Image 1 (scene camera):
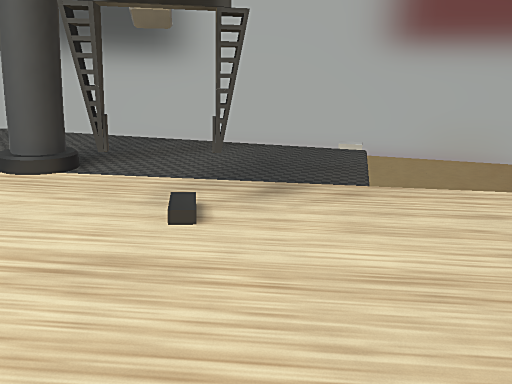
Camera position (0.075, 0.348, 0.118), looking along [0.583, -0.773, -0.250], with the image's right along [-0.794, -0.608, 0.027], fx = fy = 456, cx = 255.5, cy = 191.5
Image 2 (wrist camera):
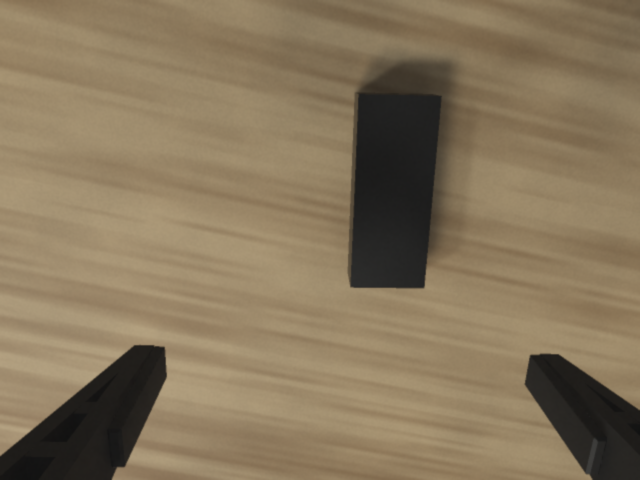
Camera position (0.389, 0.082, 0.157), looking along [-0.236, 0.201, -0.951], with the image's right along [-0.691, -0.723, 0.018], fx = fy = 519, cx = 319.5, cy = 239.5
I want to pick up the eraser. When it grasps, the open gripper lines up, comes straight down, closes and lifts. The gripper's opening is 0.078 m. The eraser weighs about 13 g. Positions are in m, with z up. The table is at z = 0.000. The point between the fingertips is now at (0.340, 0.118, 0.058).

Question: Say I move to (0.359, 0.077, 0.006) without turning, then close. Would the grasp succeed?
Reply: Yes

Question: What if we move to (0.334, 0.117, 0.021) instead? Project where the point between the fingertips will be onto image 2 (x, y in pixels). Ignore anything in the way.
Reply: (357, 308)

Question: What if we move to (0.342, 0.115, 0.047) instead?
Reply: (348, 328)
